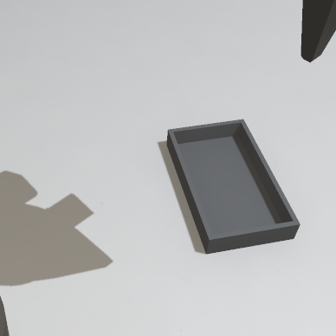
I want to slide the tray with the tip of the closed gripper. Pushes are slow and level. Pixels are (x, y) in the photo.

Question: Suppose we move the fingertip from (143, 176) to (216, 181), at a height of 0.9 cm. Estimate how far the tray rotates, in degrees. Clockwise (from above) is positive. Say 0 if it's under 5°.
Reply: 0
